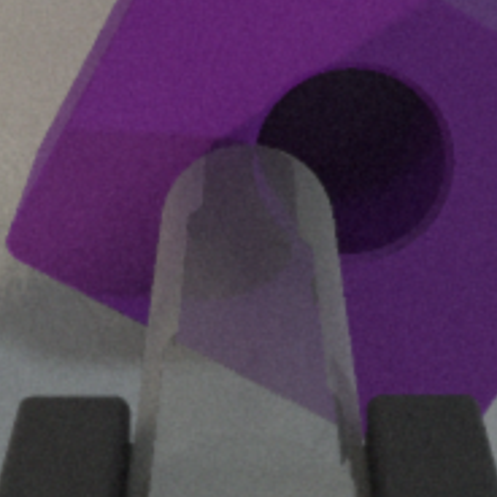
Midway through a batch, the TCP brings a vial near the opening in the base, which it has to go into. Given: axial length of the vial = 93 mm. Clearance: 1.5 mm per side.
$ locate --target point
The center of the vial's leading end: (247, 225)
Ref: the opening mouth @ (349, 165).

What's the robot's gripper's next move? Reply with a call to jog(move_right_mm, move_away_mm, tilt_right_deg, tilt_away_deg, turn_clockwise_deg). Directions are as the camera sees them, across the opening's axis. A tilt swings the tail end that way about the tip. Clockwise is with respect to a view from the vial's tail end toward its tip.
jog(15.1, -6.6, 0, 0, 0)
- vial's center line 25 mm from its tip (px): (247, 289)
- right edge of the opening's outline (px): (446, 156)
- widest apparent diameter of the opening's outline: 194 px
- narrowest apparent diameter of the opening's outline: 184 px
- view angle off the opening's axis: 17.5 degrees
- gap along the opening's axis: 2.0 mm
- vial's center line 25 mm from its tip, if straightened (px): (247, 289)
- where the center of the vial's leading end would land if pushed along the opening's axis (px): (247, 220)
